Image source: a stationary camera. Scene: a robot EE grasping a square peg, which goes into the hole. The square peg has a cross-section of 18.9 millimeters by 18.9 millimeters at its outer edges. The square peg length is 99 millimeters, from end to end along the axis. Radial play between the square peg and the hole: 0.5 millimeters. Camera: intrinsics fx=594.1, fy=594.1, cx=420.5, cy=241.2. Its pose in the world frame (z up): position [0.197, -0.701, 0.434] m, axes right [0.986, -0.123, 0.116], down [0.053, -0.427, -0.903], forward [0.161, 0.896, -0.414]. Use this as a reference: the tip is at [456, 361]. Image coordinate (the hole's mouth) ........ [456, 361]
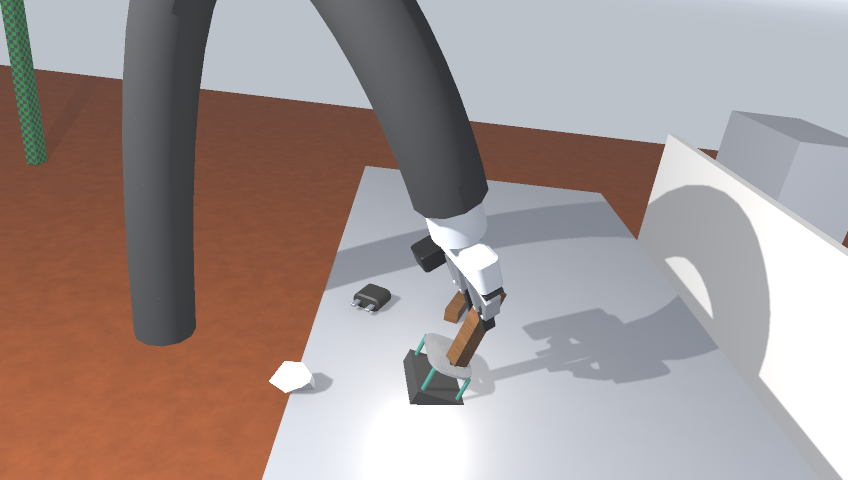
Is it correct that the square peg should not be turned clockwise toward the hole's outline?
No
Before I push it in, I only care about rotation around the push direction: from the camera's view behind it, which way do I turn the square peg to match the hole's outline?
Clockwise
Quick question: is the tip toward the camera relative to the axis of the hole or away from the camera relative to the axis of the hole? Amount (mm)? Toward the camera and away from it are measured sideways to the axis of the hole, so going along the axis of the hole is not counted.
Hard to tell from this view: probably between 6 mm toward and 4 mm away. A closer look or another angle would help.
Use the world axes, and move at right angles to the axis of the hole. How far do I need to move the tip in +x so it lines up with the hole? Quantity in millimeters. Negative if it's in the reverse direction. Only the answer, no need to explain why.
1
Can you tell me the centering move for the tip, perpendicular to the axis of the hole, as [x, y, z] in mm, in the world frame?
[0.9, 0.4, -0.3]
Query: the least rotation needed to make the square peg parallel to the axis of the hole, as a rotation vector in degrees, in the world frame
[2, 0, -1]
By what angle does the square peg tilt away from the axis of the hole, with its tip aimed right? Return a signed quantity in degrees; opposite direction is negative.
1
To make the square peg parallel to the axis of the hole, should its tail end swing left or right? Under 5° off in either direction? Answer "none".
none
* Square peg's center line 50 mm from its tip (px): [475, 325]
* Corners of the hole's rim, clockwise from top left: [447, 354], [462, 358], [465, 369], [450, 364]
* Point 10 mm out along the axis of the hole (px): [460, 354]
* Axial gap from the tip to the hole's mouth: 1 mm
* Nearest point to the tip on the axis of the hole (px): [456, 361]
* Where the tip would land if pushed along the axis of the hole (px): [455, 361]
